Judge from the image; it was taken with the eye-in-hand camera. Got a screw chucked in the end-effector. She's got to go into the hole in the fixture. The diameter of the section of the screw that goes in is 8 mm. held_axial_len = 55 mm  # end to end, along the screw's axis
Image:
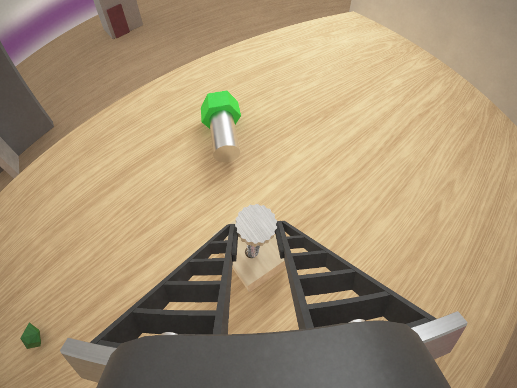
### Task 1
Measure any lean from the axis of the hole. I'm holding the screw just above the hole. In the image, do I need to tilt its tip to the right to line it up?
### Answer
Yes
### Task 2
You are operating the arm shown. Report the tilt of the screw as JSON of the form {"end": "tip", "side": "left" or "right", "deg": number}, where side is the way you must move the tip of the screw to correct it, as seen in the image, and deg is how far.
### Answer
{"end": "tip", "side": "right", "deg": 3}
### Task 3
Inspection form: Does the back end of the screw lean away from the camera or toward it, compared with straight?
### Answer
The back end leans 2° toward the camera.
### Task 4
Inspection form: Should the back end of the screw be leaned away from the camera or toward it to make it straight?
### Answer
The back end should be leaned 2° away from the camera.
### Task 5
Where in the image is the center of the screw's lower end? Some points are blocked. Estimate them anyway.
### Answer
(252, 252)
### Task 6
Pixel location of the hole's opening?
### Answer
(251, 252)
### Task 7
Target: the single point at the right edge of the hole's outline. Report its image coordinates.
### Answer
(257, 251)
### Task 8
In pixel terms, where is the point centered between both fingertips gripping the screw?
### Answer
(256, 226)
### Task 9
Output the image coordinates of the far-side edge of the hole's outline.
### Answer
(250, 245)
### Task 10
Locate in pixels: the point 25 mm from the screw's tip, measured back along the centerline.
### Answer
(253, 241)
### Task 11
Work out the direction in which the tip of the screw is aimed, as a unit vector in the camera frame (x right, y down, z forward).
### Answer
[-0.05, 0.45, 0.89]
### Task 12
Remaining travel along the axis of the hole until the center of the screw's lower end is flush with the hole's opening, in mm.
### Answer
2.9 mm
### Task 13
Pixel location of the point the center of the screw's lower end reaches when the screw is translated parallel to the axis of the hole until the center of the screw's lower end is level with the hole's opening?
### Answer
(252, 253)
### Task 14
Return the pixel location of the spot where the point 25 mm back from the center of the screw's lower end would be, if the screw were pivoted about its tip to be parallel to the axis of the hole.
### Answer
(251, 240)
